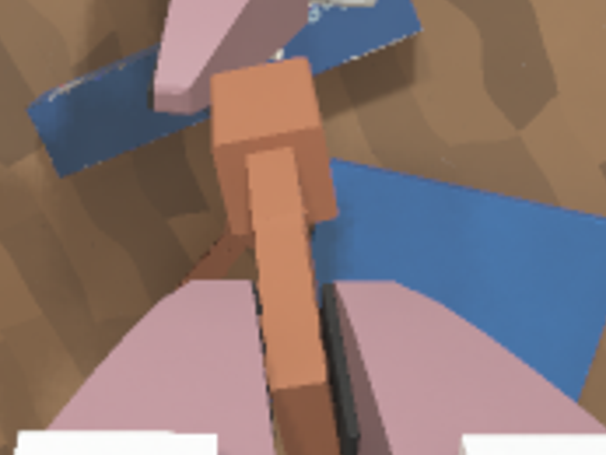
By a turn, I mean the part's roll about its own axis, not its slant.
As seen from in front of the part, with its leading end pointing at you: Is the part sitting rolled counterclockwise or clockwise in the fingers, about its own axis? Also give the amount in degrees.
12.4 degrees clockwise
